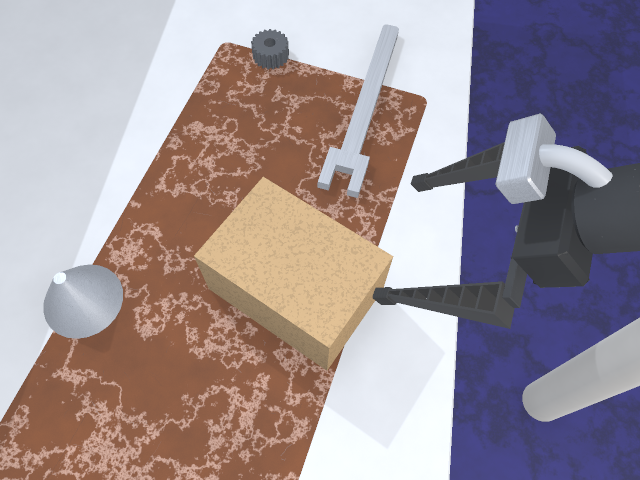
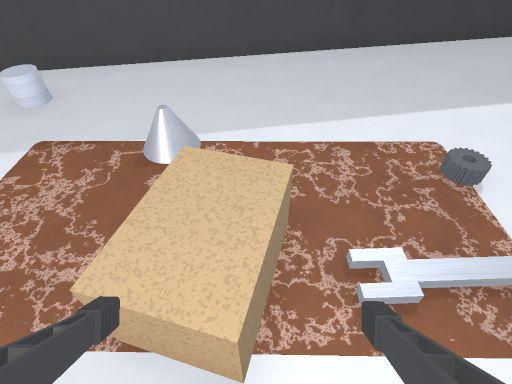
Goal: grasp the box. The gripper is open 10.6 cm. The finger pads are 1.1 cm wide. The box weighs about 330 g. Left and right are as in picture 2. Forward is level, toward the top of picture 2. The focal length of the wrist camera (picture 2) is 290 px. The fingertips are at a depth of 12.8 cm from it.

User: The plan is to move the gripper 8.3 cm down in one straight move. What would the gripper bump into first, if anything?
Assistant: Nothing

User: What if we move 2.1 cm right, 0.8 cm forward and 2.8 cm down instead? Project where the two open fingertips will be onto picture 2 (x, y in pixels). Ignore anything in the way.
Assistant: (182, 318) and (384, 323)

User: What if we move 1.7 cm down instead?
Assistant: (131, 326) and (352, 330)

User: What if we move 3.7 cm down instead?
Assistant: (143, 341) and (343, 345)

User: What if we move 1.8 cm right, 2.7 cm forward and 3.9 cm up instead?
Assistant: (151, 207) and (410, 209)
